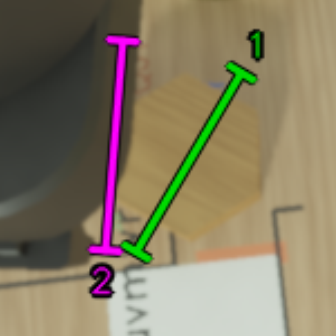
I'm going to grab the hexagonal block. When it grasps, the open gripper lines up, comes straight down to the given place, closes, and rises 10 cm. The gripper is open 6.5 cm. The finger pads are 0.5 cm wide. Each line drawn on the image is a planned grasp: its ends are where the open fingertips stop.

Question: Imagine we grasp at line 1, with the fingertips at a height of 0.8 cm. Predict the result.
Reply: It's held firmly, and lifts cleanly.
